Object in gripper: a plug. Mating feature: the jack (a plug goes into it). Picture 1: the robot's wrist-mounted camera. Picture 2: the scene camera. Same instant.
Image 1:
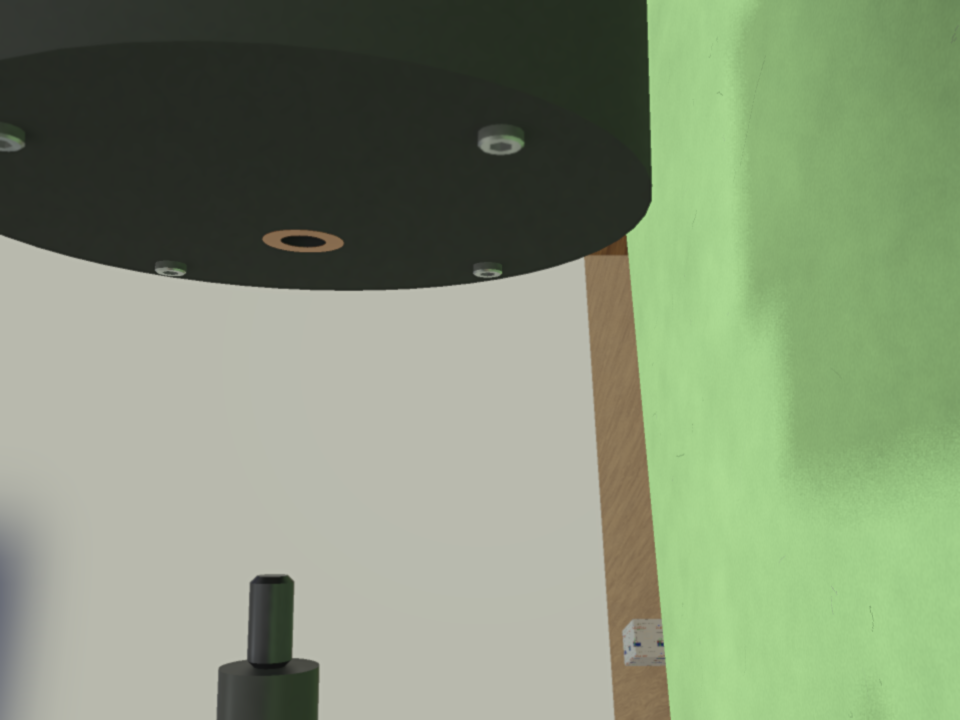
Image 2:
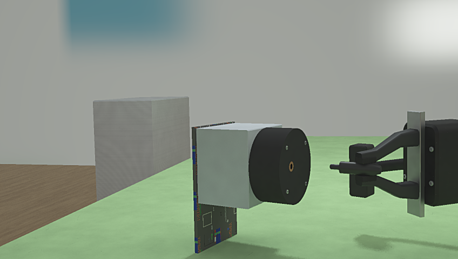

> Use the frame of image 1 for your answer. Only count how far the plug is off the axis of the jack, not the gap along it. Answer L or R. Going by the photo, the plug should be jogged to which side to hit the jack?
R
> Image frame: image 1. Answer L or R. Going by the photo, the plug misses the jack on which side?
L
